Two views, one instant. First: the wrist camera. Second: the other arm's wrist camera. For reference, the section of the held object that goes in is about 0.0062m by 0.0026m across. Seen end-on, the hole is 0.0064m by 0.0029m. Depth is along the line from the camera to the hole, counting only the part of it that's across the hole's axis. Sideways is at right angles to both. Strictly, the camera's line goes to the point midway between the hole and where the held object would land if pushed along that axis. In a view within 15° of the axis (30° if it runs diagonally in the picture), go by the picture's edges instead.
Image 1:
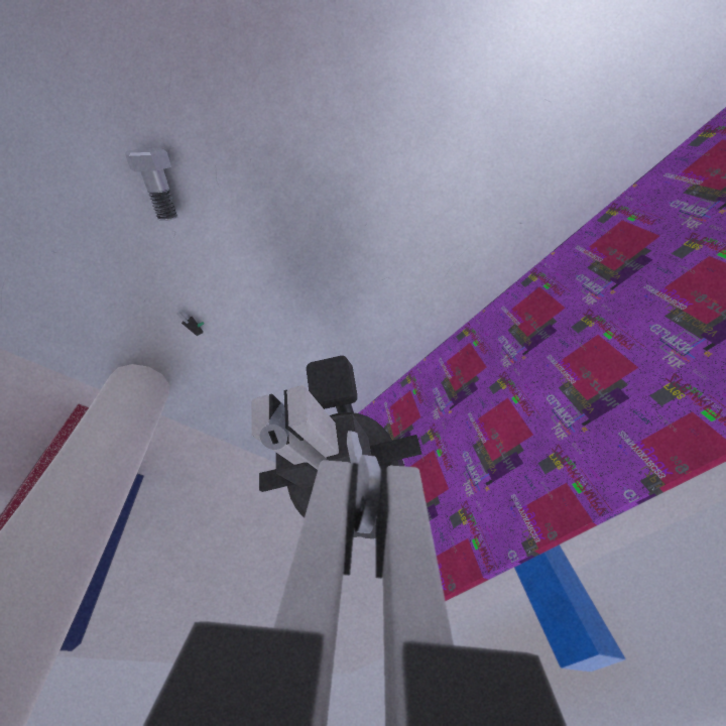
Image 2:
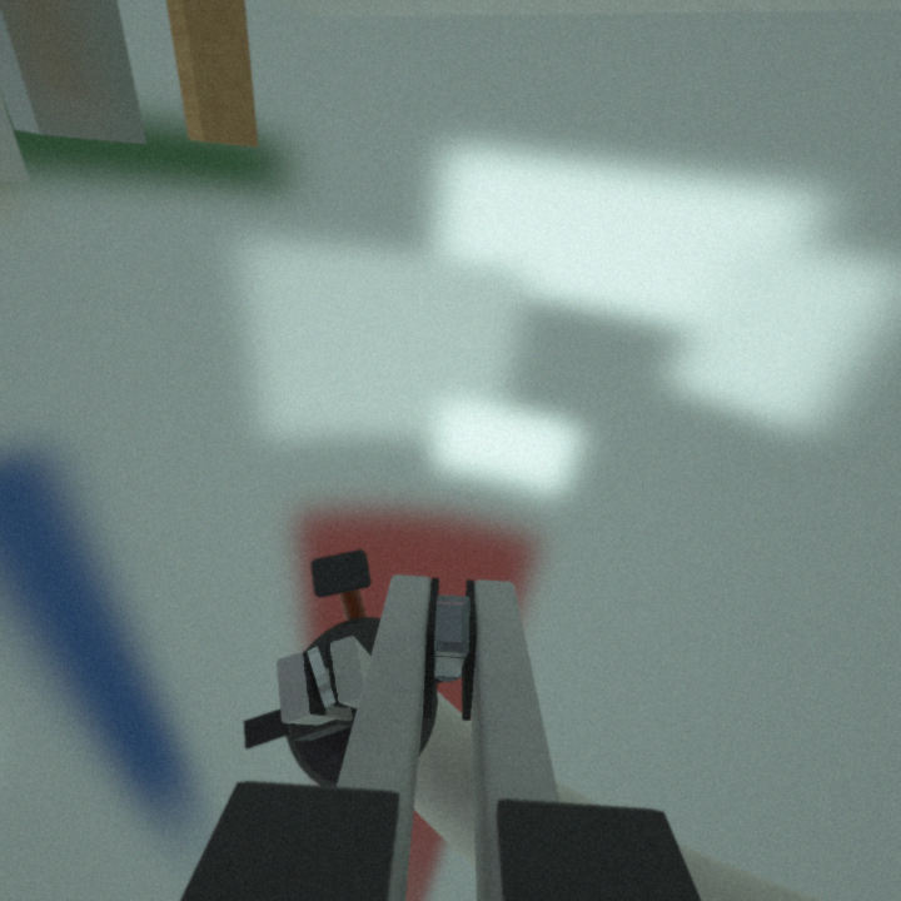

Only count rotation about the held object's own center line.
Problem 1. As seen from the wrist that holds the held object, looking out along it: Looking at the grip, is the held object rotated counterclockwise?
No

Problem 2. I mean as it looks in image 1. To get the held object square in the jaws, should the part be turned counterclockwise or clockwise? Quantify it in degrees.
Counterclockwise, 9°

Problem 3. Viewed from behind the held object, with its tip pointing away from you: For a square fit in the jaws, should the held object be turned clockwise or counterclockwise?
Counterclockwise

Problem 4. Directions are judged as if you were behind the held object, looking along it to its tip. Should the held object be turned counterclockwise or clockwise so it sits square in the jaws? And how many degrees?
Counterclockwise, 9°
